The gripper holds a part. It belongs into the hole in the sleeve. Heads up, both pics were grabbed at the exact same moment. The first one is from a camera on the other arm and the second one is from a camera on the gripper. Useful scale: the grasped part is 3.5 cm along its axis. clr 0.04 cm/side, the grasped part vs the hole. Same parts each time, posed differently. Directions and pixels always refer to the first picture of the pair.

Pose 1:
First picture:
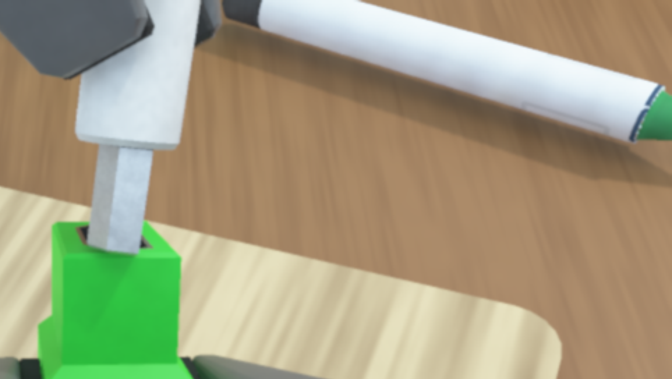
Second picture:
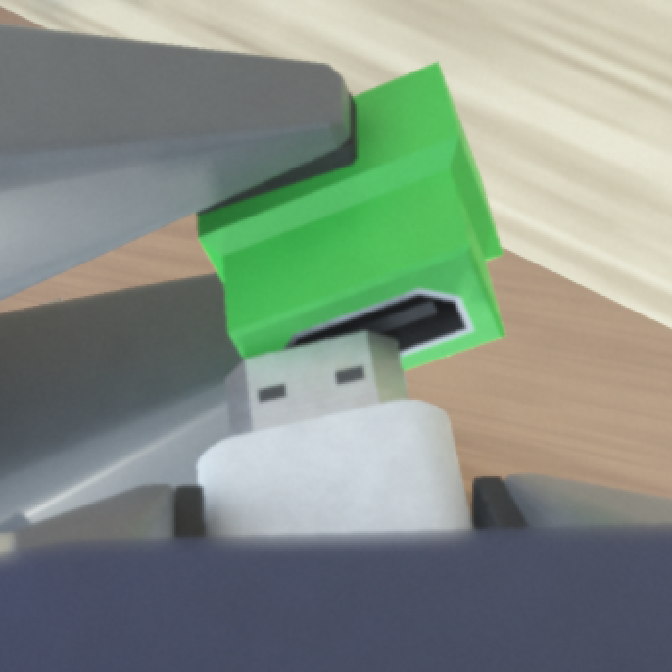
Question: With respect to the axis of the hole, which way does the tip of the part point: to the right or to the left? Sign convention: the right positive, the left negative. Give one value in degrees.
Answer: -6
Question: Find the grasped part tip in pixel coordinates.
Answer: [115, 239]
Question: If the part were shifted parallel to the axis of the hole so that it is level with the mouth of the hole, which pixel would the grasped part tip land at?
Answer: [115, 244]

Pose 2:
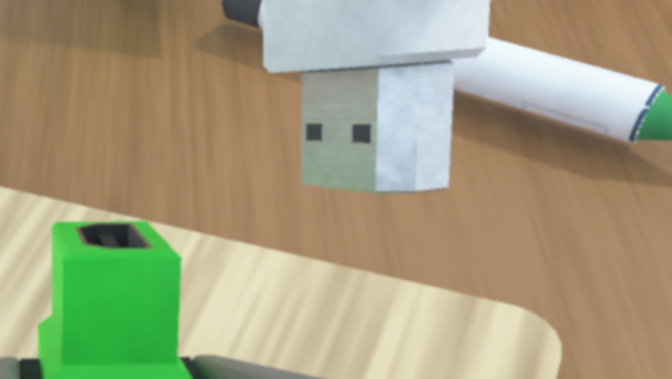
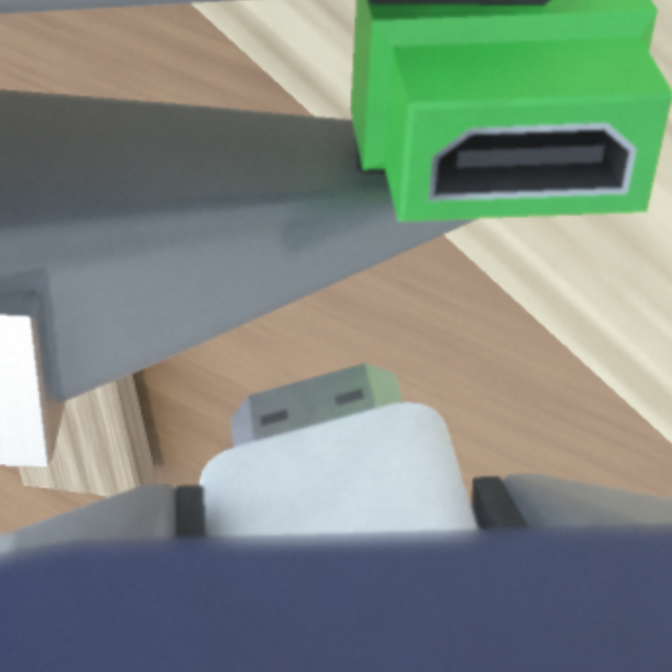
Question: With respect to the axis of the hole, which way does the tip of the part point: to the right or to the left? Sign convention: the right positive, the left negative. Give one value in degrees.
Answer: 4
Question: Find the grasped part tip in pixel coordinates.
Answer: [361, 186]
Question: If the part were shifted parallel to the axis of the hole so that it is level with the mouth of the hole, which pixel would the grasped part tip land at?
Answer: [354, 266]

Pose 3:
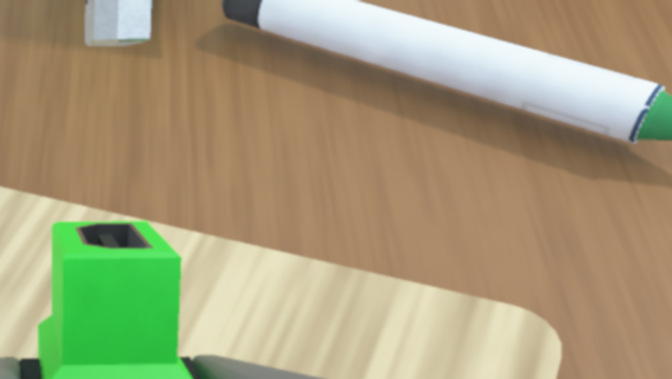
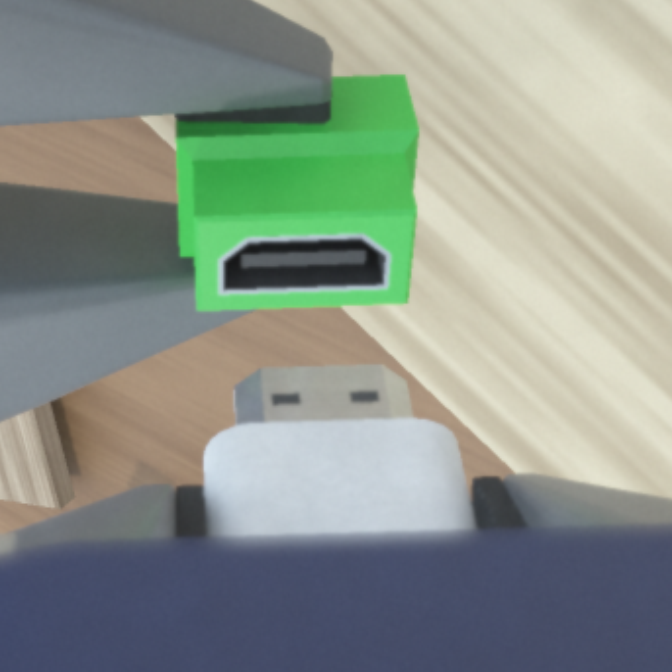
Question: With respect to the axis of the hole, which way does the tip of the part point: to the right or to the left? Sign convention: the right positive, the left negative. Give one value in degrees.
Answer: 0
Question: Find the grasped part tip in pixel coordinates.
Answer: [114, 44]
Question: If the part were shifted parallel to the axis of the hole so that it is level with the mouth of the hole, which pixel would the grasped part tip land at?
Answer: [110, 235]
